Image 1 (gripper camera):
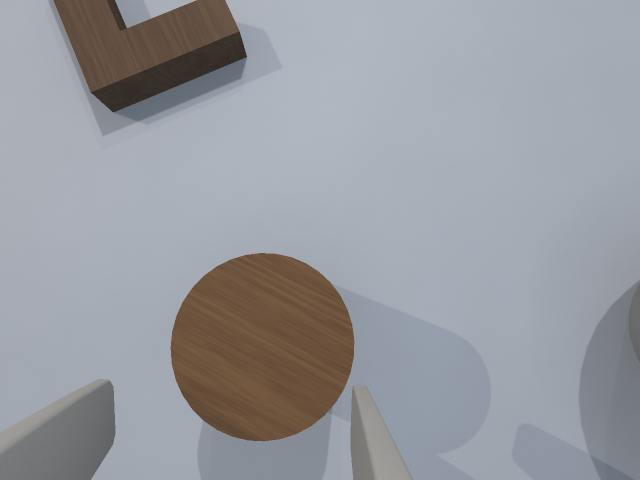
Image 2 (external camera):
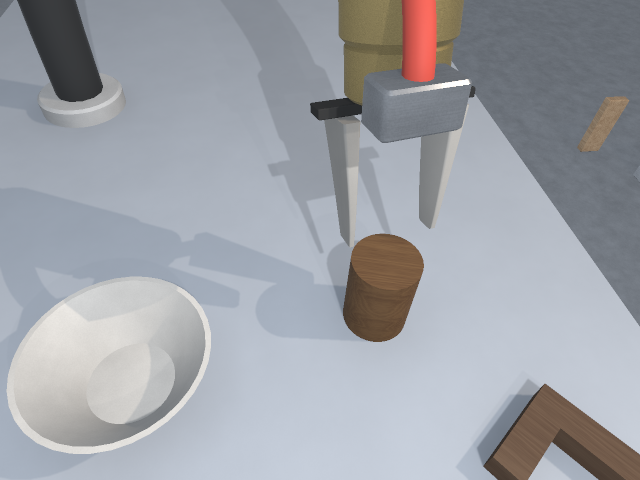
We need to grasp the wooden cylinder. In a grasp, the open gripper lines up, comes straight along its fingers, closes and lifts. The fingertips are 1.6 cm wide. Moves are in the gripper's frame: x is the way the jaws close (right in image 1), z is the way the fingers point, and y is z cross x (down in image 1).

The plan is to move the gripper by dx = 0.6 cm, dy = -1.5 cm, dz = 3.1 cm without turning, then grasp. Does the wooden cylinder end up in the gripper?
Yes.

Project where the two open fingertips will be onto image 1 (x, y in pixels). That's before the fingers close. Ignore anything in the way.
(180, 310) and (363, 314)

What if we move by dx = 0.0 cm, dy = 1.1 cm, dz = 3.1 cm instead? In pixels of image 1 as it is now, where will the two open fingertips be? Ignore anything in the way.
(164, 392) and (342, 395)

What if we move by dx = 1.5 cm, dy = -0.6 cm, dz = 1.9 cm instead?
(200, 353) and (399, 357)

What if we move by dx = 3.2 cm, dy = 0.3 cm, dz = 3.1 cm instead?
(266, 368) and (445, 372)

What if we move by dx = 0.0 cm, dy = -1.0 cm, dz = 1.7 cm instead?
(144, 340) and (347, 345)
